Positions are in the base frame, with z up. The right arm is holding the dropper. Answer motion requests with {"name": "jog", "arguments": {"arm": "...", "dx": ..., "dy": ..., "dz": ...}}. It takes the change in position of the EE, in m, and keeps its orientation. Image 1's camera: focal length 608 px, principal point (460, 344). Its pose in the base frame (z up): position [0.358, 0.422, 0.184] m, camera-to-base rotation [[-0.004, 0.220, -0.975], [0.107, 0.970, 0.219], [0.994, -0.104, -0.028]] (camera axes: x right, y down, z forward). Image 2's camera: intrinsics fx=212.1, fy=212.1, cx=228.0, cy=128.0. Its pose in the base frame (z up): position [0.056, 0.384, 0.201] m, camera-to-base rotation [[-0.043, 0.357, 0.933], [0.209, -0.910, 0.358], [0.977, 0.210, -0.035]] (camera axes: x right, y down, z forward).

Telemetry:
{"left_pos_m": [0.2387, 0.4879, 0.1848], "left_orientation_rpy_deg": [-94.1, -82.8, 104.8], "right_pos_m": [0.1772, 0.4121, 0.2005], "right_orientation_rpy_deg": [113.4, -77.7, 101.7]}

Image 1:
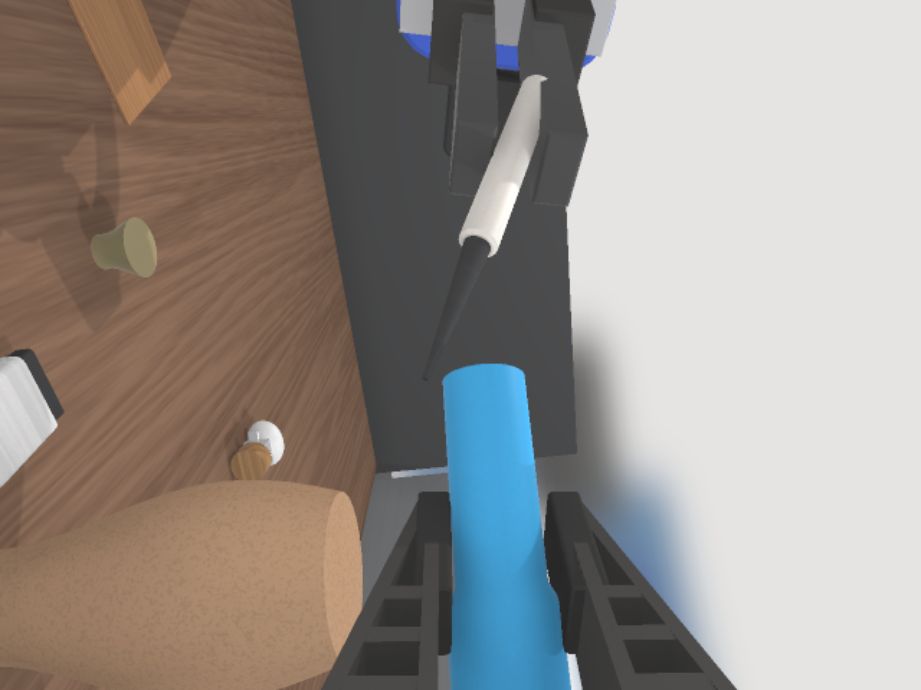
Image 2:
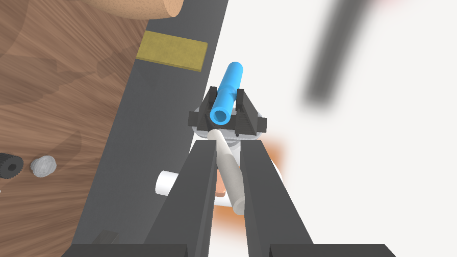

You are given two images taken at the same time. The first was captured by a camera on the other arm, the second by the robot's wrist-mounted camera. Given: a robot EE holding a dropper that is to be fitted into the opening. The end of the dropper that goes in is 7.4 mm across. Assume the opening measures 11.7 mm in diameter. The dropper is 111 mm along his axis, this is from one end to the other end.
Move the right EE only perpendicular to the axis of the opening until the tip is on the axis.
{"name": "jog", "arguments": {"arm": "right", "dx": -0.0008, "dy": 0.0009, "dz": 0.0129}}
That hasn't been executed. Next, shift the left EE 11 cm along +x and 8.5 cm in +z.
{"name": "jog", "arguments": {"arm": "left", "dx": 0.1100, "dy": 0.0000, "dz": 0.0850}}
